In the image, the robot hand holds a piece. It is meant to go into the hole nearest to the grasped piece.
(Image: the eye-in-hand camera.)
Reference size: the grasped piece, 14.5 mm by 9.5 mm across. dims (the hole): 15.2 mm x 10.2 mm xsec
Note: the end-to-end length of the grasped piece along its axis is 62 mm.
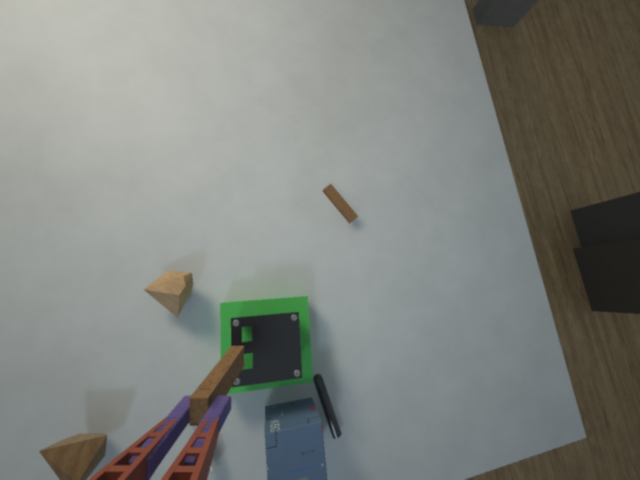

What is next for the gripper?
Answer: Swing the piece's tail end 11° right and 12° up in the image, pivoting on its tip. Turn it 3° counterclockwise, as seen from its tail end. Shift the piece 2.5 mm up in the image. Then push it straight in.
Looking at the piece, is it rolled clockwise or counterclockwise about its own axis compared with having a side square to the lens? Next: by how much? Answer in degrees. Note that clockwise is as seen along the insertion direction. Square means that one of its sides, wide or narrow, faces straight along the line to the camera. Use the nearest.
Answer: counterclockwise, 34°
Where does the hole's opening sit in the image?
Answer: [246, 334]
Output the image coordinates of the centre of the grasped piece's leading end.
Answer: [237, 355]
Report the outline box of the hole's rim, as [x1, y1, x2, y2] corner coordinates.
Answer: [241, 326, 252, 342]
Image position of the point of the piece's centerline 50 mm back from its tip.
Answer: [209, 397]
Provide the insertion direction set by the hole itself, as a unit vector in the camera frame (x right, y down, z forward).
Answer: [-0.19, 0.19, 0.96]
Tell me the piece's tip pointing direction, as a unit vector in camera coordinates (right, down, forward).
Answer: [0.00, -0.02, 1.00]
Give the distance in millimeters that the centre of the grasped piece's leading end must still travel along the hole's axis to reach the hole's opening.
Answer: Unclear from nearly end-on: roughly 59 to 90 mm. A look from the side would settle it.
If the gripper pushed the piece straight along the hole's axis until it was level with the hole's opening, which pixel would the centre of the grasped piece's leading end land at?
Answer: [247, 336]
